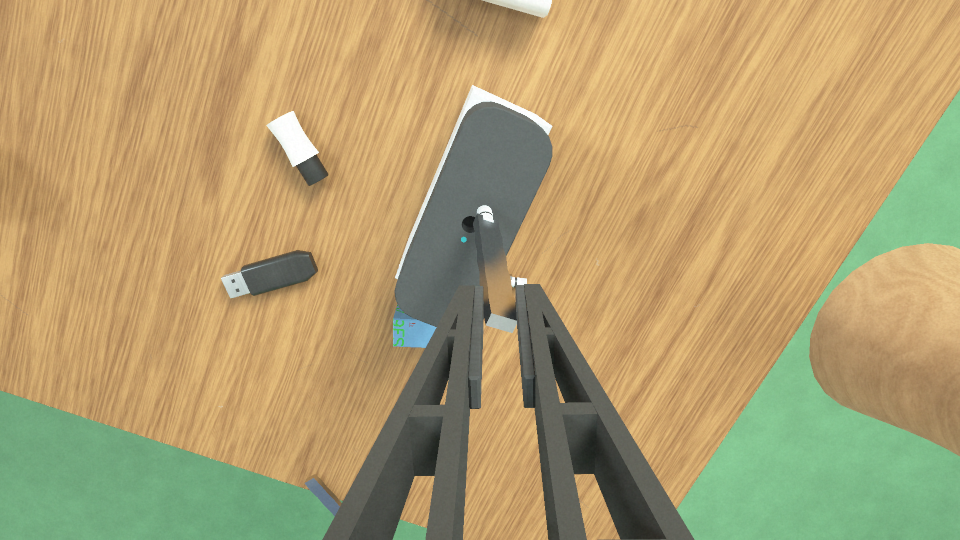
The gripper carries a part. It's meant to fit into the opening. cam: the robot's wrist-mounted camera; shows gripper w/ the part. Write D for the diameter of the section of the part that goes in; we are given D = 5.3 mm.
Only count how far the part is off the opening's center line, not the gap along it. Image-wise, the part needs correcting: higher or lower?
Lower
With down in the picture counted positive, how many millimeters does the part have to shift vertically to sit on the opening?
5 mm
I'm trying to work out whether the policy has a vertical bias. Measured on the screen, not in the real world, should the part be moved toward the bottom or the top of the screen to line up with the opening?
Bottom
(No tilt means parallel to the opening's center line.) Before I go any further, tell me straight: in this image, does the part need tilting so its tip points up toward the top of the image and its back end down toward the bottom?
No
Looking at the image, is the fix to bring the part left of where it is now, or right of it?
The fix is to bring it left.
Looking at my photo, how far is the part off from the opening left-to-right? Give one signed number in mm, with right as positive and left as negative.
+5 mm
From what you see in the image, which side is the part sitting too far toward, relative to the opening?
The right
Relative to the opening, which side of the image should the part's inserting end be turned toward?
Right
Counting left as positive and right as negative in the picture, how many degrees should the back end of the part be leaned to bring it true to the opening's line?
2°
